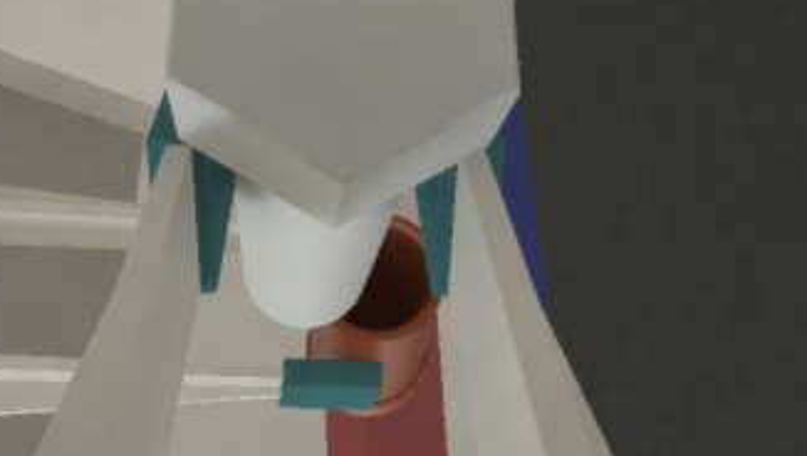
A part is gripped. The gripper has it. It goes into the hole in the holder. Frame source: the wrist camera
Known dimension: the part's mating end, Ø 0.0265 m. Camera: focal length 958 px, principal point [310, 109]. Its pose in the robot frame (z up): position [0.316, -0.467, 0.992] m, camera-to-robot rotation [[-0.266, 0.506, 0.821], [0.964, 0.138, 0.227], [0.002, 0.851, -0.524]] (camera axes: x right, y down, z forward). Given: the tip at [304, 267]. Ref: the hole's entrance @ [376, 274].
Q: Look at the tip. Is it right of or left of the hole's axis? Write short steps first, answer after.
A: Tip at [304, 267], hole at [376, 274]
Gap along the axis ≈ 30.2 mm
Pushed straight in, it lands at [306, 313]
Its miss has a component of 67.6 px left
Scale that way ≈ 4.06 px/mm
Offset = 67.6 / 4.06 = 16.7 mm
=> Left
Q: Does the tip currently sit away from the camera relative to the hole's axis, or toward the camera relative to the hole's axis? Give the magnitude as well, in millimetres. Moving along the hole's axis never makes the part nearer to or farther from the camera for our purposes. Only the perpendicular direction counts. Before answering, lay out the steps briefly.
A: Tip at [304, 267], hole at [376, 274]
Gap along the axis ≈ 30.2 mm
Pushed straight in, it lands at [306, 313]
Its miss has a component of 43.1 px toward the camera
Scale that way ≈ 3.89 px/mm
Offset = 43.1 / 3.89 = 11.1 mm
=> Toward, 11.1 mm
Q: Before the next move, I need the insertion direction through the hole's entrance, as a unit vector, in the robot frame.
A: [0.96, 0.28, -0.02]
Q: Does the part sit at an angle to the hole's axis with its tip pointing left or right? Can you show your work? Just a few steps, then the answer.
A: Tip at [304, 267]
50 mm back along its center line: [314, 198]
If it were straight, that would be at [300, 160]
The difference has a component of 17.1 px right
At about 5.87 px/mm, that's 17.1 / 5.87 = 2.9 mm
Its back end leans asin(2.9 / 50) = 3° that way, so its tip points left
=> Left
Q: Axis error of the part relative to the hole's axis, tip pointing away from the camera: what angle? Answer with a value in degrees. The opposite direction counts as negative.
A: 8
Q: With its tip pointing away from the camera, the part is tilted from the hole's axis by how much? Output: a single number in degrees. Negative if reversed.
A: 8
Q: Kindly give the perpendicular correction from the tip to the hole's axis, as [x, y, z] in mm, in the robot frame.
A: [-5.0, 16.6, -9.9]
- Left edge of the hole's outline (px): [319, 270]
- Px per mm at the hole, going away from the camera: 3.8
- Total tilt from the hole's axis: 8°
